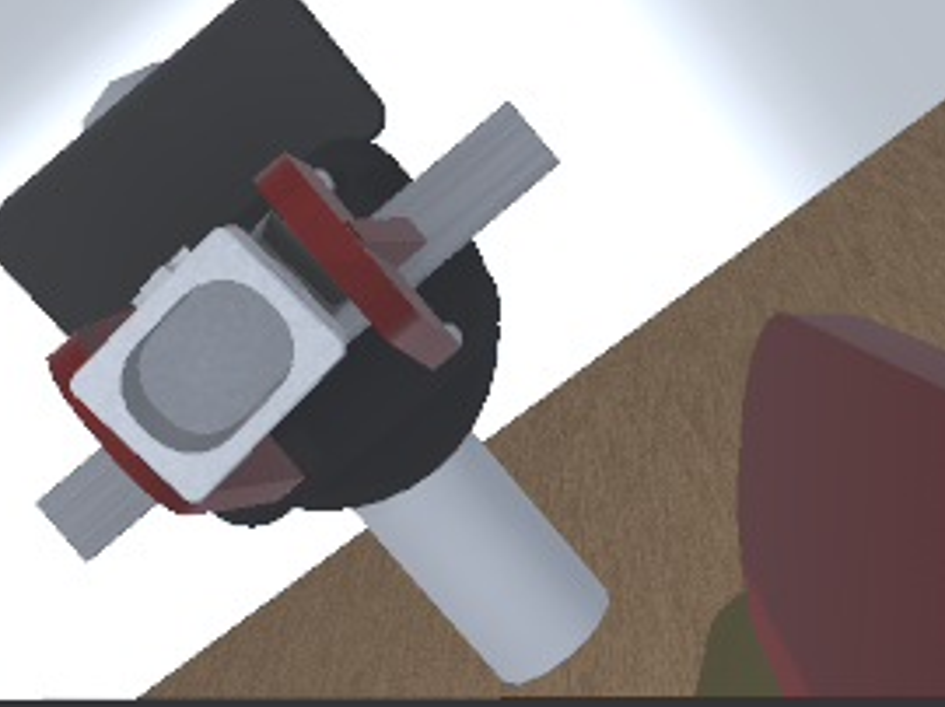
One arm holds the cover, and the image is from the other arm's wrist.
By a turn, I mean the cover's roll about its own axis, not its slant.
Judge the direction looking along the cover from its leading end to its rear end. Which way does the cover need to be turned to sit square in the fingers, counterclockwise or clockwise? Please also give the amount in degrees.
Clockwise, 5.5 deg
